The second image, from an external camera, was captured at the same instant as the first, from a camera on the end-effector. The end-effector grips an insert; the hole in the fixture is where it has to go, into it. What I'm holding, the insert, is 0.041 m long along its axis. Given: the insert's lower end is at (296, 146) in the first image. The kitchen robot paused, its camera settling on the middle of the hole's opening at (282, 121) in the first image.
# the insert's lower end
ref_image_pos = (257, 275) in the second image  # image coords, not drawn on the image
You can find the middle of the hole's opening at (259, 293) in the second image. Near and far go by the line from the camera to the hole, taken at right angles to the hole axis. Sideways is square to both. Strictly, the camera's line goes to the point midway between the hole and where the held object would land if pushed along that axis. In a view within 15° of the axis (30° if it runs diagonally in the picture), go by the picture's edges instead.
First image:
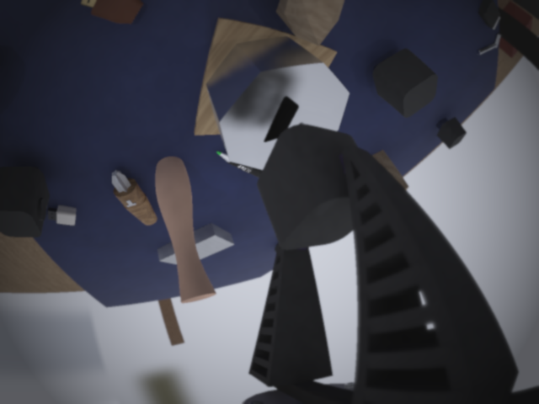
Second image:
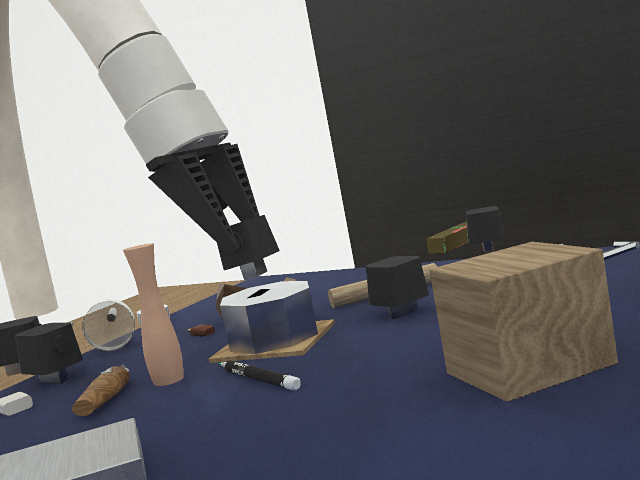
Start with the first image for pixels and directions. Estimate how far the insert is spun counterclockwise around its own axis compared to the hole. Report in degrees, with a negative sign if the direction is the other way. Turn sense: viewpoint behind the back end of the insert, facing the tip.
0

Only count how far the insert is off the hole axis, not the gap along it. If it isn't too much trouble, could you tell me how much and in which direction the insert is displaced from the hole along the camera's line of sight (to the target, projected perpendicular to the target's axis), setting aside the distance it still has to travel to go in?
4.1 mm away from the camera

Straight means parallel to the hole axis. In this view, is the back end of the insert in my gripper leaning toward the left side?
Yes

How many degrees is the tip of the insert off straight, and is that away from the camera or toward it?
8°, away from the camera

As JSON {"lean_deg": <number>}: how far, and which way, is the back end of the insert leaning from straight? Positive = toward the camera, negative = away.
{"lean_deg": 8}
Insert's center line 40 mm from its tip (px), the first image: (331, 224)
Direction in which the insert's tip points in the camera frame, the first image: [-0.24, -0.82, 0.52]
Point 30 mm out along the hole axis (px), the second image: (251, 253)
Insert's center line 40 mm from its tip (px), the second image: (239, 223)
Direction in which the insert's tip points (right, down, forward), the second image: [0.32, 0.95, 0.05]
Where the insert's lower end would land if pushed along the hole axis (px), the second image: (261, 293)
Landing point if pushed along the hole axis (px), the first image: (284, 126)

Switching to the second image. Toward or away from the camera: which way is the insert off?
Toward the camera

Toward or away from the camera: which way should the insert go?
Away from the camera
